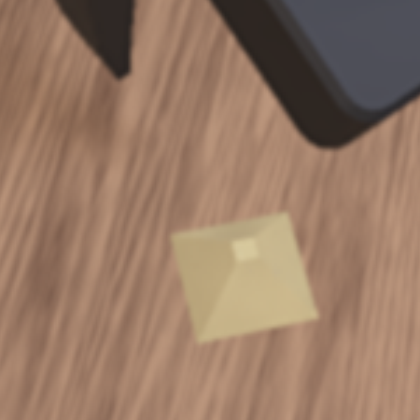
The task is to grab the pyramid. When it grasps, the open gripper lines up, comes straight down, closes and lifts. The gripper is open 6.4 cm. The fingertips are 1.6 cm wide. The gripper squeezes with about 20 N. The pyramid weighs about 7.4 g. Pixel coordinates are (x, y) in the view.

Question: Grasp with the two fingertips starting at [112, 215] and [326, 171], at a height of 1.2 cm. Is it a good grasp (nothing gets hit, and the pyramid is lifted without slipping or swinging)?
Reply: No.
